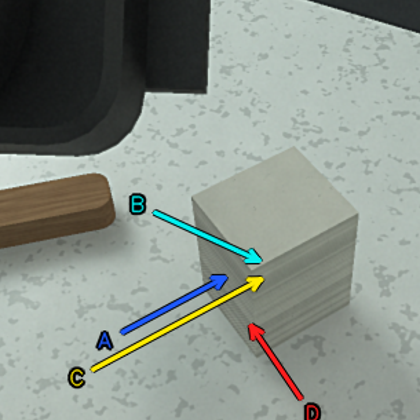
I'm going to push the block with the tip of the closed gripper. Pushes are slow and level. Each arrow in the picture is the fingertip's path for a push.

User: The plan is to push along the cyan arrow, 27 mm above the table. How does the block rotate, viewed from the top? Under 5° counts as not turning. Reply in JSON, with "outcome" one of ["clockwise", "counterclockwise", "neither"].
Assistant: {"outcome": "counterclockwise"}
